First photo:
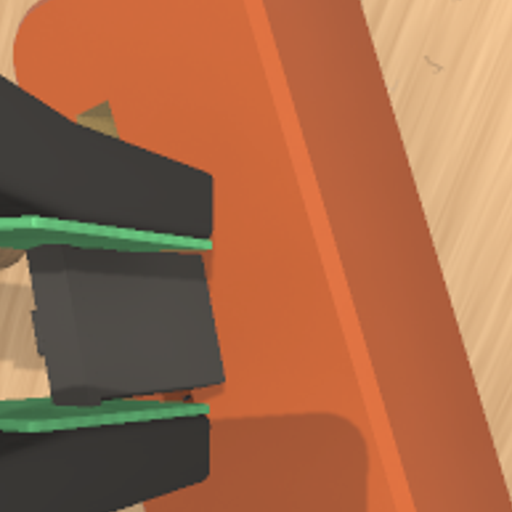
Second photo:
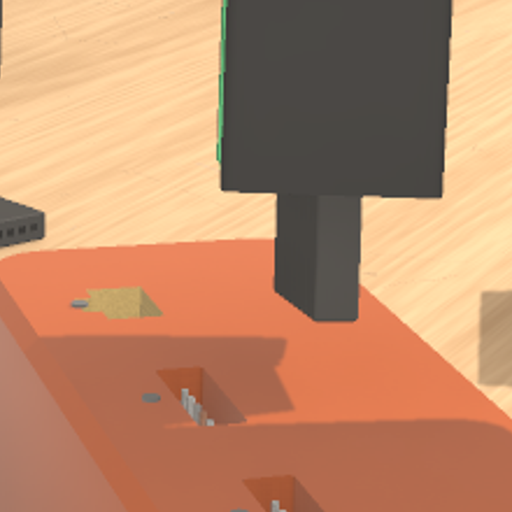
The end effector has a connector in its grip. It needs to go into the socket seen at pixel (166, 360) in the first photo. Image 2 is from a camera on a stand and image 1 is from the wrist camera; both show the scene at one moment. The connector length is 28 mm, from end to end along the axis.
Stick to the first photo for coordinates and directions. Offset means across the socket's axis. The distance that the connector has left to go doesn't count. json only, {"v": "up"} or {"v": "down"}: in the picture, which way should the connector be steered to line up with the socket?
{"v": "down"}
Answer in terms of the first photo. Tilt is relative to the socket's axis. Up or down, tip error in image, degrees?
Down 6.3°
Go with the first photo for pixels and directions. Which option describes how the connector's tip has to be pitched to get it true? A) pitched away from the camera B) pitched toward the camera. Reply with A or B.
B
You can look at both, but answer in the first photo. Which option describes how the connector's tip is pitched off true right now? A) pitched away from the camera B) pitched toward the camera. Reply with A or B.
A
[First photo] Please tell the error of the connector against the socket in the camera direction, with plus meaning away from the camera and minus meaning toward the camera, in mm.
-14 mm
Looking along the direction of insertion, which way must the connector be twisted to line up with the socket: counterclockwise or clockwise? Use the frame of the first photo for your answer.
counterclockwise
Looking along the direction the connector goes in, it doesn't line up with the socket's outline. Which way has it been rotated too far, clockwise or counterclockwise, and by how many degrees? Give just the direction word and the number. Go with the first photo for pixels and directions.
clockwise 2.8
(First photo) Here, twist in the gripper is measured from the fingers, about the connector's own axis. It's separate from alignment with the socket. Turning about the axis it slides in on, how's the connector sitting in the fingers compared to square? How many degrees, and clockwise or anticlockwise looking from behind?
12.5 degrees anticlockwise
